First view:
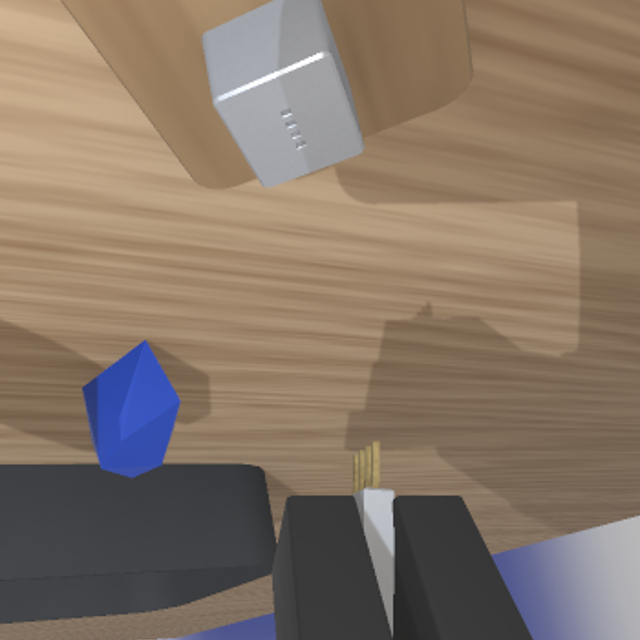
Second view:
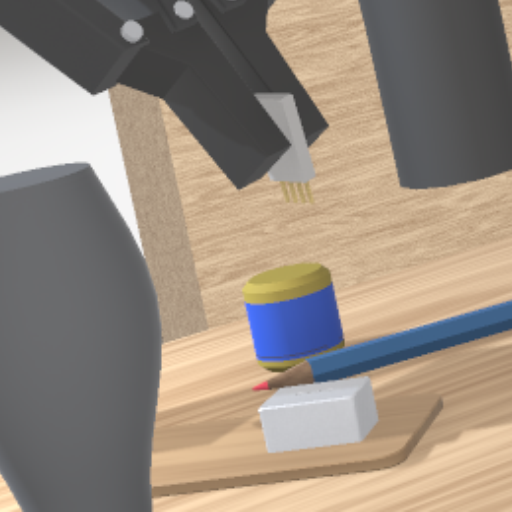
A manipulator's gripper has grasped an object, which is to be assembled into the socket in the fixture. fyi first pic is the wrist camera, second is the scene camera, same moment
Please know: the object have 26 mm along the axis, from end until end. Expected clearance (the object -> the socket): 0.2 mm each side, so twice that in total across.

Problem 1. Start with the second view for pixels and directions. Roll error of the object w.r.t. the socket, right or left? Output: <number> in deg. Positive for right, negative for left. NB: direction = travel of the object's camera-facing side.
-27
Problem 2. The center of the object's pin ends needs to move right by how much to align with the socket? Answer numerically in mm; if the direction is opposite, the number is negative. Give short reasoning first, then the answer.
Tip at (300, 202), socket at (314, 392)
Gap along the axis ≈ 43.4 mm
Pushed straight in, it lands at (339, 388)
Its miss has a component of 25.0 px right
Scale that way ≈ 4.46 px/mm
Offset = 25.0 / 4.46 = 5.6 mm
=> -5.6
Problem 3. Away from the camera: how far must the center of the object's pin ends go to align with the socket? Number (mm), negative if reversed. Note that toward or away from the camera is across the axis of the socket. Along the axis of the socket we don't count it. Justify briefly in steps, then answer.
The second view: tip at (300, 202), socket at (314, 392)
The first view: tip at (365, 448), socket at (293, 129)
Let g be the gap along the axis, d the offset away from the second view's camera, and s the offset to the right in the second view
s ≈ 5.6 mm
In the second view it looks 41.4 mm out along the axis: 0.97 g + 0.26 d = 41.4
In the first view it looks 0.7 mm across the axis (right is positive): 0.88 d + 0.48 s = 0.7
Solving: g = 43.3 mm, d = -2.3 mm
=> +2.3
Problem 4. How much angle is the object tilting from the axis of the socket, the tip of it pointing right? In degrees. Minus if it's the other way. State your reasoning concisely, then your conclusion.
Tip at (300, 202)
20 mm back along its center line: (276, 120)
If it were straight, that would be at (281, 115)
The difference has a component of 6.8 px left
At about 4.55 px/mm, that's 6.8 / 4.55 = 1.5 mm
Its tail end leans asin(1.5 / 20) = 4° that way, so its tip points right
=> +4
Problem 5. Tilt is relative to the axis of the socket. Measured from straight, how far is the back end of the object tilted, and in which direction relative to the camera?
11°, toward the camera
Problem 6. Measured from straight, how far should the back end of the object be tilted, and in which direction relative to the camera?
11°, away from the camera
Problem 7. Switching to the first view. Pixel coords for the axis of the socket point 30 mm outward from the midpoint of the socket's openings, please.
(335, 334)
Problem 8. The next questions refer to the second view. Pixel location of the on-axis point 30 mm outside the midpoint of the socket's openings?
(287, 264)
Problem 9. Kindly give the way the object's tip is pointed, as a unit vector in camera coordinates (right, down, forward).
[0.24, 0.93, 0.28]
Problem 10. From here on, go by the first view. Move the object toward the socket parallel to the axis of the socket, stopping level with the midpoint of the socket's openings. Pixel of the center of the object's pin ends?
(304, 153)
